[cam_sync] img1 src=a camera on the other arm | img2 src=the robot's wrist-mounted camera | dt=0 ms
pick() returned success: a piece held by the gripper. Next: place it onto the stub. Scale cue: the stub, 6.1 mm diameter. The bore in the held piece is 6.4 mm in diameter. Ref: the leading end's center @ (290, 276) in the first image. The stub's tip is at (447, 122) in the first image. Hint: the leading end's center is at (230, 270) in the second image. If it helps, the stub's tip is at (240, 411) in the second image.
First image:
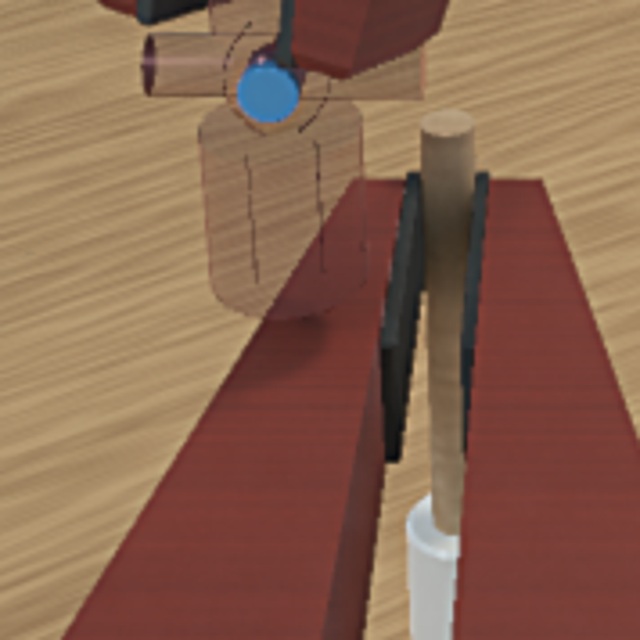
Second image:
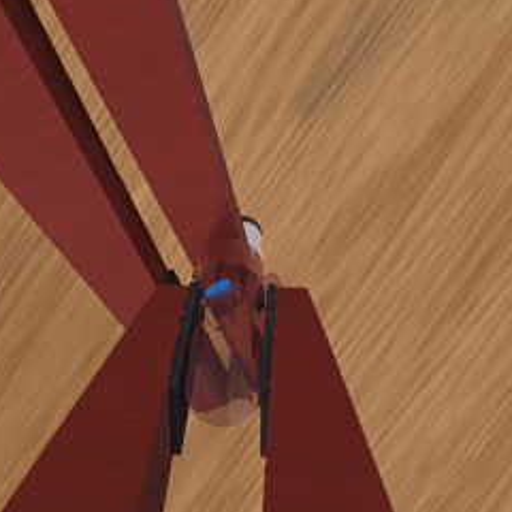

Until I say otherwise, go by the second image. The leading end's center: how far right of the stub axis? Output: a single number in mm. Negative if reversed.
-3
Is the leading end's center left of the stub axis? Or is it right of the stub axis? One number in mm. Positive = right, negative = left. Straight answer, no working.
-3
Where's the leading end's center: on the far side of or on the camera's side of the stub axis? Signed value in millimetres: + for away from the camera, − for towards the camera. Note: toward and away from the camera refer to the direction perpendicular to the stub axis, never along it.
-33
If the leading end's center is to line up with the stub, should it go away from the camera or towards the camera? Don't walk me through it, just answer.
away
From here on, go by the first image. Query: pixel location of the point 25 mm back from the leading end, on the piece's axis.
(274, 31)
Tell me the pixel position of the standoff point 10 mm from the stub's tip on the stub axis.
(445, 40)
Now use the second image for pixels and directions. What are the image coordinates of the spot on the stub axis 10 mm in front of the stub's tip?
(239, 434)
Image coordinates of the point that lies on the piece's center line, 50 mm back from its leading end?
(224, 376)
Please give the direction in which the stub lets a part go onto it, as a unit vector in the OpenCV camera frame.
[-0.03, -0.16, 0.99]
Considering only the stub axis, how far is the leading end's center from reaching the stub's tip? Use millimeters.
0 mm
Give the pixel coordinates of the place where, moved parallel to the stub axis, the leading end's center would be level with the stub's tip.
(230, 270)
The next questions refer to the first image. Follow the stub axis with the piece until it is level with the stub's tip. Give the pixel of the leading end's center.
(290, 277)
